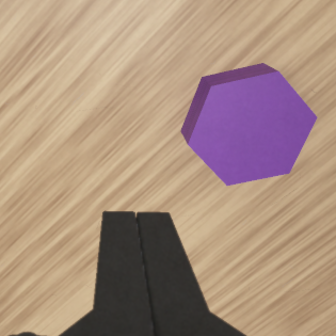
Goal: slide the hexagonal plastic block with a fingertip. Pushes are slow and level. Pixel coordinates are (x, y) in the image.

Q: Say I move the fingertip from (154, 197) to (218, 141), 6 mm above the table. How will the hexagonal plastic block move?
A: It slides along with almost no turn.
